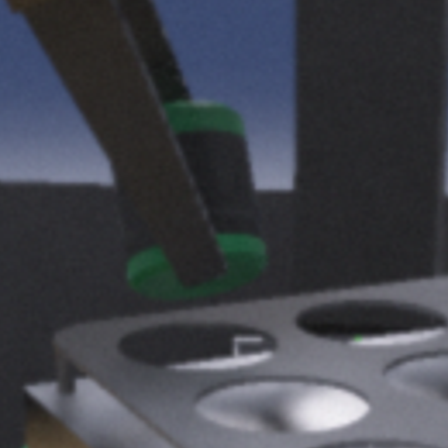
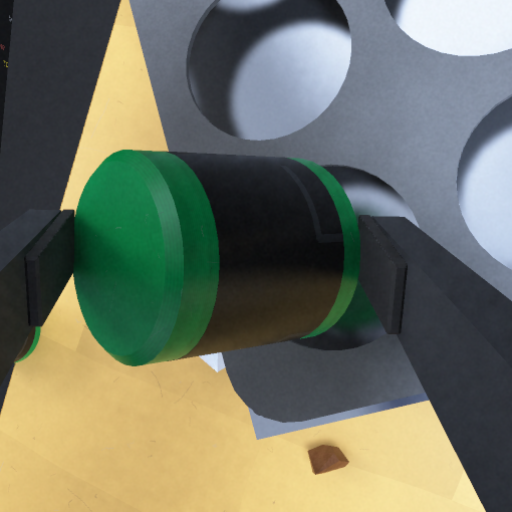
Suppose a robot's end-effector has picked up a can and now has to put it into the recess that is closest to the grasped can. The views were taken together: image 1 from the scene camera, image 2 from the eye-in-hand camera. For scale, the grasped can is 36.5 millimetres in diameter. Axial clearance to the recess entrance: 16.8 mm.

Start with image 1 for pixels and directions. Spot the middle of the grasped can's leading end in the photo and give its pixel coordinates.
(199, 280)
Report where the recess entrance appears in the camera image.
(197, 344)
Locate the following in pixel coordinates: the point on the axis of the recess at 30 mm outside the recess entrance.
(196, 232)
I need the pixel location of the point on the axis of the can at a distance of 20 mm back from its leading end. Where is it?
(187, 207)
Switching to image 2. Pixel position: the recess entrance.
(326, 256)
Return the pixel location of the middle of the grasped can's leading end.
(299, 247)
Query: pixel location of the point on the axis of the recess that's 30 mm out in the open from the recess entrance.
(291, 246)
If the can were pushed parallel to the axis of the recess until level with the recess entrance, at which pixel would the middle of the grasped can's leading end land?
(318, 252)
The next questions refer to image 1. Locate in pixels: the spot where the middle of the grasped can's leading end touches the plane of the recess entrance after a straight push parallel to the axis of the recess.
(200, 342)
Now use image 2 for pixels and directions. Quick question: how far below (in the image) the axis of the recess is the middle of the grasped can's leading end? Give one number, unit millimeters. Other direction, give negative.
-0.9
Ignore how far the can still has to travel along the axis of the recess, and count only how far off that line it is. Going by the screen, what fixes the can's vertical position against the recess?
Bring it lower
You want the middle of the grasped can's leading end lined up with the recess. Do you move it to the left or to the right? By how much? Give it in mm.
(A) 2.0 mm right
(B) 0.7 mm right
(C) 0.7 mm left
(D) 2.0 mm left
A
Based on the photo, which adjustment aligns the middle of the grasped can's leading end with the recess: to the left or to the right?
Right
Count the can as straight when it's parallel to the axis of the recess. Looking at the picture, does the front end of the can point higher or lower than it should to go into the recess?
higher
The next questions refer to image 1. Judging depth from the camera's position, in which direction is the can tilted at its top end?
Away from the camera's position
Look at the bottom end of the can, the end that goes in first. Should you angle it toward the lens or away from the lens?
away
